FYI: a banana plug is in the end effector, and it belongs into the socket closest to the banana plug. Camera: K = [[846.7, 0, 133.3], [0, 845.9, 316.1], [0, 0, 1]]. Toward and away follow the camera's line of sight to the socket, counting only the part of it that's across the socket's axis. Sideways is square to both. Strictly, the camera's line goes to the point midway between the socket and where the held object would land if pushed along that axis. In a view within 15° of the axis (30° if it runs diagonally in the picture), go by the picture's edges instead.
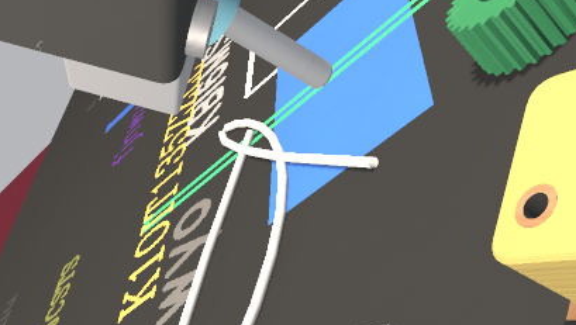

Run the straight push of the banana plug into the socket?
Yes. It's lined up and straight, so push it straight in.
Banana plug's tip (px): x=325, y=77
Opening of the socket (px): x=535, y=205
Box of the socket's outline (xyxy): [523, 192, 548, 219]
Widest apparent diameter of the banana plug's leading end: 21 px
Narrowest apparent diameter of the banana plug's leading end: 10 px
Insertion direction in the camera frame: [0.85, 0.34, 0.41]
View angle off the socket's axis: 46 deg
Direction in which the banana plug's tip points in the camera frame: [0.85, 0.34, 0.41]
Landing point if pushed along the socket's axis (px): x=536, y=204
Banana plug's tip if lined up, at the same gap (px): x=323, y=79
